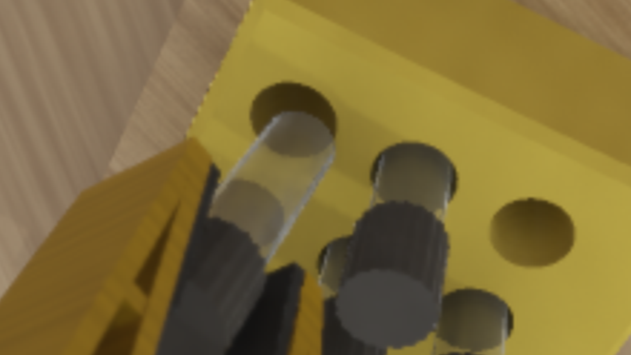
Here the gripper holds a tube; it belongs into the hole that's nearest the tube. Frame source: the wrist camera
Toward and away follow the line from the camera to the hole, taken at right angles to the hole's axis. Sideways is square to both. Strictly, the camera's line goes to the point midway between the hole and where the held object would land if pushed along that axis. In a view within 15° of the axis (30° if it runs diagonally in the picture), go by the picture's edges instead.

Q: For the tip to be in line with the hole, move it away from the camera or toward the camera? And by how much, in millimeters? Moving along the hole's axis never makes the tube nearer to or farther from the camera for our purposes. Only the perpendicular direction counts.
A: toward, 2.3 mm
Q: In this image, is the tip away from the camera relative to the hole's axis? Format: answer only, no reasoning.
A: yes
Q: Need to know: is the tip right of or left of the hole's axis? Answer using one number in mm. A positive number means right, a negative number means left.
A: 1.9
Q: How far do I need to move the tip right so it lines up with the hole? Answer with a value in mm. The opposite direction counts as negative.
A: -1.9
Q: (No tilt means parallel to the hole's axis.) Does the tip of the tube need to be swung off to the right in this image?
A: No.
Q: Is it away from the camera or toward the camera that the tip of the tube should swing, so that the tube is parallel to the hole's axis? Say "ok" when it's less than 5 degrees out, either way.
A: toward
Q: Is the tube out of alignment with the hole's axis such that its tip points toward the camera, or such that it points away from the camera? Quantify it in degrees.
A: away, 8 degrees
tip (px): (300, 143)
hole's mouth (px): (293, 120)
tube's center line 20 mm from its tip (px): (254, 207)
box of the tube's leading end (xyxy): [269, 112, 333, 173]
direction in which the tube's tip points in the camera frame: [0.12, -0.21, 0.97]
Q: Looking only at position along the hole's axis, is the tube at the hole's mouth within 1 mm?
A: yes
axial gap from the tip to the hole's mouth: 1.0 mm
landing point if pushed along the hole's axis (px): (302, 139)
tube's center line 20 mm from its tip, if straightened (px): (269, 234)
